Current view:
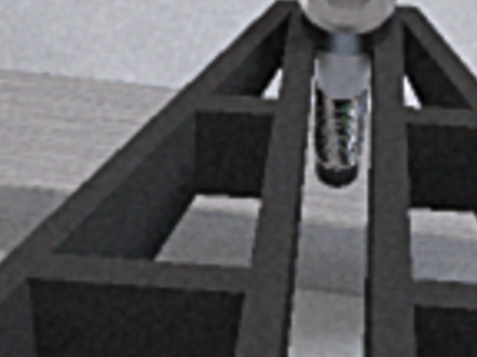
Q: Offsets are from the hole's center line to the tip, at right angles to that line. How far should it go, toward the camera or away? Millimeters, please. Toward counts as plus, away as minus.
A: -8.9 mm
